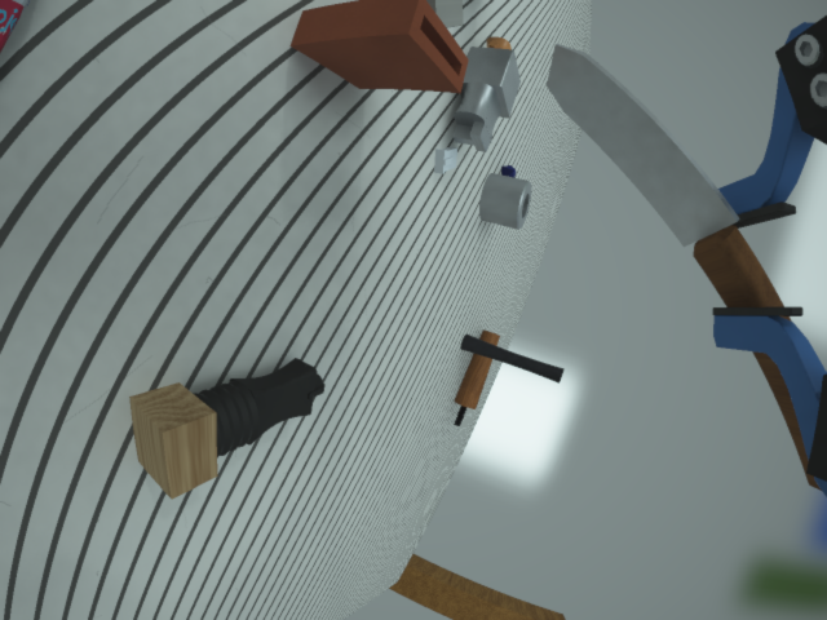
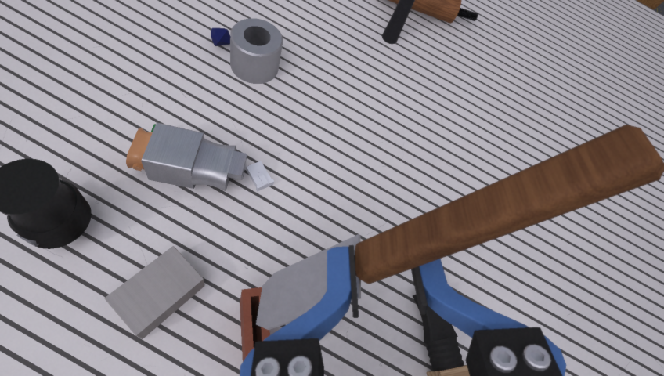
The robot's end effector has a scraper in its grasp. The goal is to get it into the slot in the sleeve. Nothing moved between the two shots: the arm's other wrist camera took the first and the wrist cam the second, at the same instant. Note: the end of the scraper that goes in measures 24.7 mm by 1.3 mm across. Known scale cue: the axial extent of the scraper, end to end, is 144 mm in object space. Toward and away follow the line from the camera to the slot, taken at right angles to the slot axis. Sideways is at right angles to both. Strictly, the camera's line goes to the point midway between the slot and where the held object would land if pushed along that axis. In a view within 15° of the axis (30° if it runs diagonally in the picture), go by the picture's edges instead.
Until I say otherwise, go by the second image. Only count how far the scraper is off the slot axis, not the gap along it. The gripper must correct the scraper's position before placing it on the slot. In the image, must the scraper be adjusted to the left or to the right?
To the right
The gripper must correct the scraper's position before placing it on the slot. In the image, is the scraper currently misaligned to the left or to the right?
To the left
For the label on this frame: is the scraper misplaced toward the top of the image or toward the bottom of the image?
Top
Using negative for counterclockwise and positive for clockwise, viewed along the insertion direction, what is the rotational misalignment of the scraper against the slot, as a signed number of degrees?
+18°
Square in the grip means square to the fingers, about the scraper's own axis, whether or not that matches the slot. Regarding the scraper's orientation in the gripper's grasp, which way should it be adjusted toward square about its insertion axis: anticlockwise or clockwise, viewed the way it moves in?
Anticlockwise
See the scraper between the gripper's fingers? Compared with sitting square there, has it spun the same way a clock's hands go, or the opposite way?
It has spun the same way as a clock's hands, by 6°.
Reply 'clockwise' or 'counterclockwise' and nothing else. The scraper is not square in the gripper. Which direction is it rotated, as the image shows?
clockwise
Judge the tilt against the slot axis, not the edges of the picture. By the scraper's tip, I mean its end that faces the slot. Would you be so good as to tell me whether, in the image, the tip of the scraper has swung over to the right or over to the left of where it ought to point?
It has swung 33° over to the left.
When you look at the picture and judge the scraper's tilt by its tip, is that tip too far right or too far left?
The tip is too far left.
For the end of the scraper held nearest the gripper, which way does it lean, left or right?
right
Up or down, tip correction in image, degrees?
Up 7°
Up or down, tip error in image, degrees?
Down 7°
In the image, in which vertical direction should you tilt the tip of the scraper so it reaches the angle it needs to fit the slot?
Up
